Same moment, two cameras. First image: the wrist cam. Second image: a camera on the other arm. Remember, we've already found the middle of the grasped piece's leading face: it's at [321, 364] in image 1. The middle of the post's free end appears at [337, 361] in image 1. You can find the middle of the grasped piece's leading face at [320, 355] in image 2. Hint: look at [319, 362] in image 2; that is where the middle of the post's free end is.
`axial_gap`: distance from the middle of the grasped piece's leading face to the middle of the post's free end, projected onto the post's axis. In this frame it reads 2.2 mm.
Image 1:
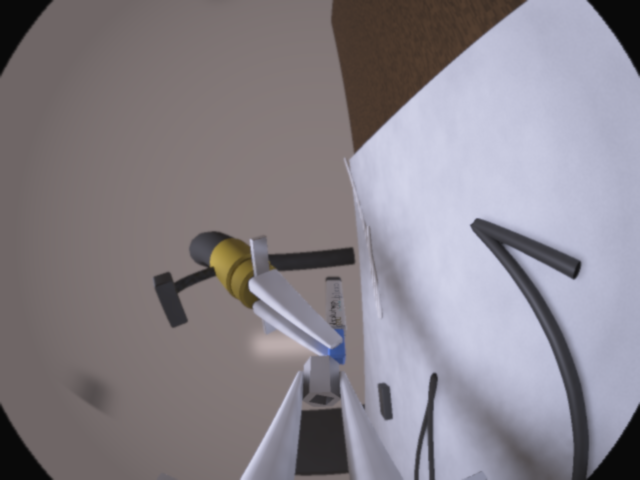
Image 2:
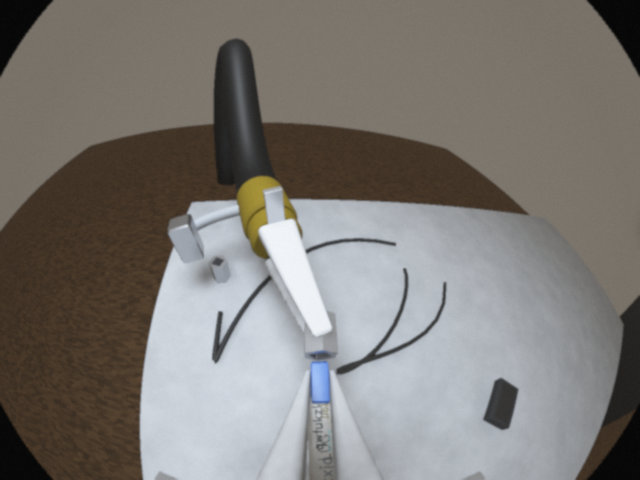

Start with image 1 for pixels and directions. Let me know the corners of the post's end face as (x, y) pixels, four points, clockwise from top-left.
[330, 357], [344, 357], [343, 365], [330, 365]
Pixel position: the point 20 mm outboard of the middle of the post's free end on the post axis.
[338, 383]
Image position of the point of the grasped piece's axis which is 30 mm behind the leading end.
[321, 398]
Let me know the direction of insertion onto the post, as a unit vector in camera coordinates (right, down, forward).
[0.02, -0.37, 0.93]
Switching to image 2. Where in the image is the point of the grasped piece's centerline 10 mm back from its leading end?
[320, 342]
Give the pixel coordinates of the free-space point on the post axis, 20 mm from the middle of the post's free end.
[318, 338]
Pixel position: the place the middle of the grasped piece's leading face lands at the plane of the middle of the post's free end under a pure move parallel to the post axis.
[320, 358]
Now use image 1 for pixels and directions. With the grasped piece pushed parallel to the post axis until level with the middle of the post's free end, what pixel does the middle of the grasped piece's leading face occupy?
[321, 362]
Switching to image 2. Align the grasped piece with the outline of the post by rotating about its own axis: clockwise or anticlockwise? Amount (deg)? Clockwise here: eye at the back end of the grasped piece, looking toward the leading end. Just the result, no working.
Anticlockwise, 25 degrees
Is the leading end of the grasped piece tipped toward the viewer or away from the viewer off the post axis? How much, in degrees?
Toward, 1 degree
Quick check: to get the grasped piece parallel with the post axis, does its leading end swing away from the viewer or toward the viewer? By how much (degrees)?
Away, 1 degree
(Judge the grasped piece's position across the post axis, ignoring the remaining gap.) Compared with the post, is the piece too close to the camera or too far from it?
Too close
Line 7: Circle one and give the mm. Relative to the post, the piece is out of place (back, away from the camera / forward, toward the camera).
Forward, toward the camera, 11.9 mm
